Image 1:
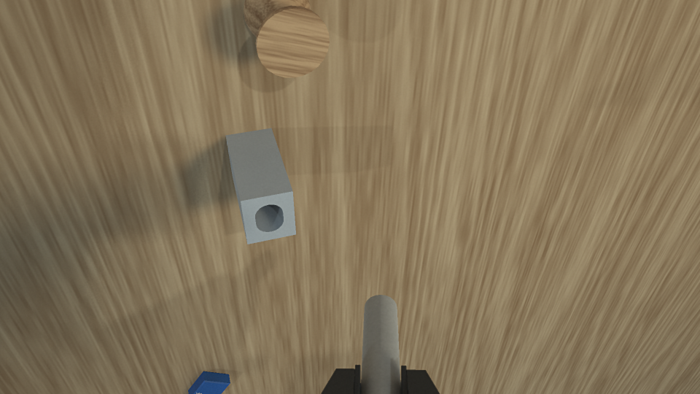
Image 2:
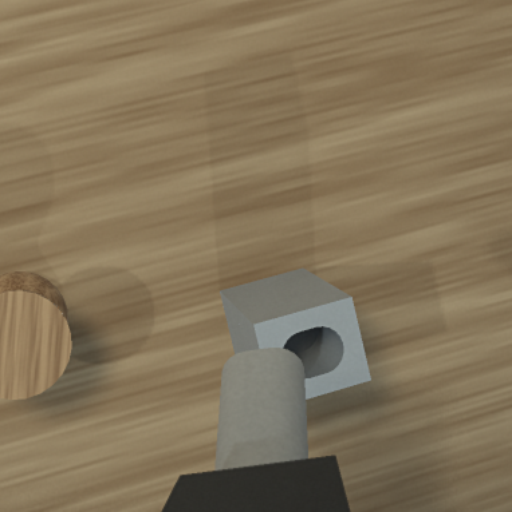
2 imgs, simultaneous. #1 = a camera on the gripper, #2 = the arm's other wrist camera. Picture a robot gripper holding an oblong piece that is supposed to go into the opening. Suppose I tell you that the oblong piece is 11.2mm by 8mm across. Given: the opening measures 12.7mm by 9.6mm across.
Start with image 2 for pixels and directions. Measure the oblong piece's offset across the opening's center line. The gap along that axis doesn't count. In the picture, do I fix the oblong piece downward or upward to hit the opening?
Fix it downward in the picture.

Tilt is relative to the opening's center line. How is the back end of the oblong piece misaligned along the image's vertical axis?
Tilted down

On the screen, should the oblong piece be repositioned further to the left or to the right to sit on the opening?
It should be repositioned further to the right.

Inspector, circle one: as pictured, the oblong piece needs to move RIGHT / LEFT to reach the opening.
Right

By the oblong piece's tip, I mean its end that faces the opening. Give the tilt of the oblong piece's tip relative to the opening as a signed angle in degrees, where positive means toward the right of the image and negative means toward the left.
+12°

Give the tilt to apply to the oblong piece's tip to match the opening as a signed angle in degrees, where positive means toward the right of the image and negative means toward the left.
-12°

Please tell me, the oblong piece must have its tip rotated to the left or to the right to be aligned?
To the left.
